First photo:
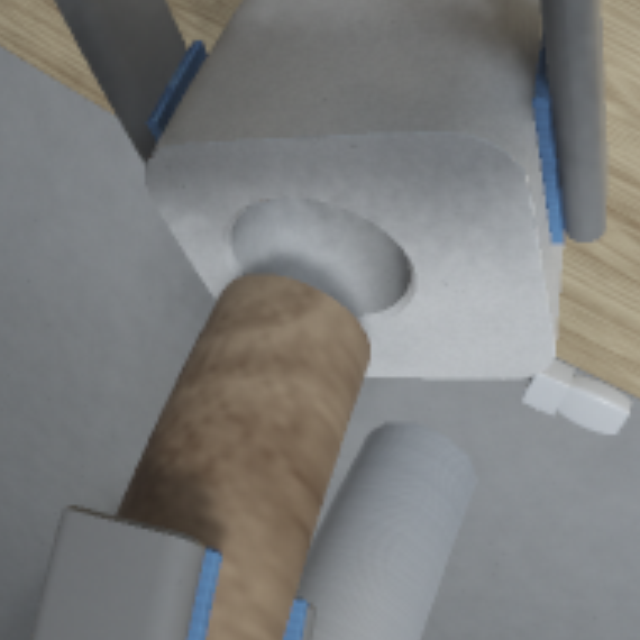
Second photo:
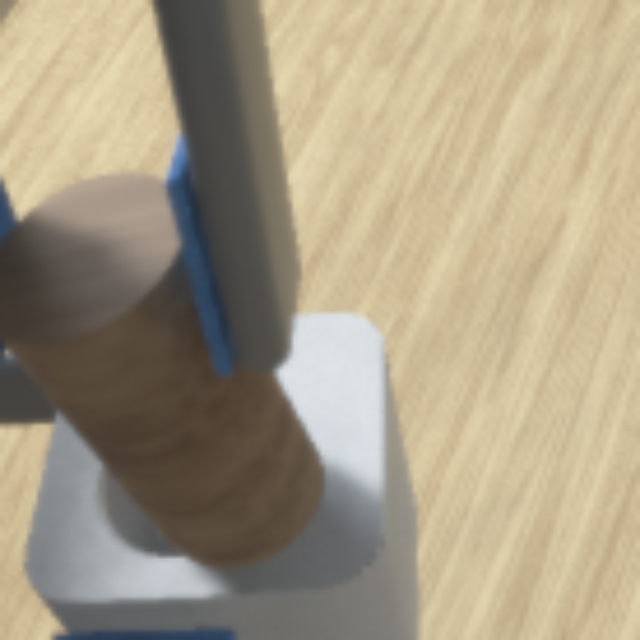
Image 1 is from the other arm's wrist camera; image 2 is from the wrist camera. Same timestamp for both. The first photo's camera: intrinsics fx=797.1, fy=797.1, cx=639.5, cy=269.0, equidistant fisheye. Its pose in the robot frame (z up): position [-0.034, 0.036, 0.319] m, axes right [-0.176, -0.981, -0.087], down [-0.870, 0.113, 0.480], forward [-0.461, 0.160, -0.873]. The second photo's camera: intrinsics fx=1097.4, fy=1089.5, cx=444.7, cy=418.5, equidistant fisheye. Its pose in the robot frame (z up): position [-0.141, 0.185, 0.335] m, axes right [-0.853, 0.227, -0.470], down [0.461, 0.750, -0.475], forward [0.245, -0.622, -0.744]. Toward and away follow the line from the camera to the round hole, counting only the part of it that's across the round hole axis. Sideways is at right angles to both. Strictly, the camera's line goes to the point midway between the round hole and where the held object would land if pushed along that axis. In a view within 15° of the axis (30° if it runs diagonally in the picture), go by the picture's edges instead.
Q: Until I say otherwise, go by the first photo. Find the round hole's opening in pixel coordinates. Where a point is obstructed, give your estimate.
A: x=317, y=268
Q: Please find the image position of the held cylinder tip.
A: x=293, y=332
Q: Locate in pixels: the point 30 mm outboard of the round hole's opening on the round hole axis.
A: x=260, y=484
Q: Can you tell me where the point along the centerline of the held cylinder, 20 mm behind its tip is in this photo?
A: x=242, y=455
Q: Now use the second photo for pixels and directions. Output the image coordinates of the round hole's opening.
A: x=186, y=477
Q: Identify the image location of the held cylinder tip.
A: x=240, y=490
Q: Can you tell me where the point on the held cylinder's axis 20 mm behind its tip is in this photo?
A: x=179, y=403
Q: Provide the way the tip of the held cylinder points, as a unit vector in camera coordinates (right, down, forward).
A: [0.20, 0.56, 0.80]
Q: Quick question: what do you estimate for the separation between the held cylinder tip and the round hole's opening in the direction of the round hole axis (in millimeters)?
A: 4
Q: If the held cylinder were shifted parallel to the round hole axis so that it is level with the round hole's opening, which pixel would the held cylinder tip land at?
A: x=247, y=508
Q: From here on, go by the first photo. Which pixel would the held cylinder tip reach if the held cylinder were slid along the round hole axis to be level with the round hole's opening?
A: x=300, y=308
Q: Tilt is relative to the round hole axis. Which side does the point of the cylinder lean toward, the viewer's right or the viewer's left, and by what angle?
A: The viewer's right, 6.7°
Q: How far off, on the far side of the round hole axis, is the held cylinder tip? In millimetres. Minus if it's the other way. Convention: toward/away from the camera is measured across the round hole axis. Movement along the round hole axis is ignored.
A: 11
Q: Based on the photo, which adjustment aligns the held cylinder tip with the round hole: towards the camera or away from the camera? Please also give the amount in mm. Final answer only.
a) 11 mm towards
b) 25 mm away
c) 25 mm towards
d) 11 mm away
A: a
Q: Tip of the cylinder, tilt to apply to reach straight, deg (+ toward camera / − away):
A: 4.1°
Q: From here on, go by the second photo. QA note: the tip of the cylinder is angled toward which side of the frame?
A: Right
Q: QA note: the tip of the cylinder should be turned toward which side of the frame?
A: Left
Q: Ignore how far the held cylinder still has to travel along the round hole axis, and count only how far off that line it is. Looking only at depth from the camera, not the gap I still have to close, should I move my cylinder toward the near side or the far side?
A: Toward the far side.
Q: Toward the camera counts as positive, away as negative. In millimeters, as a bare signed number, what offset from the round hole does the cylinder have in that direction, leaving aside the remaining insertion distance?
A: 9
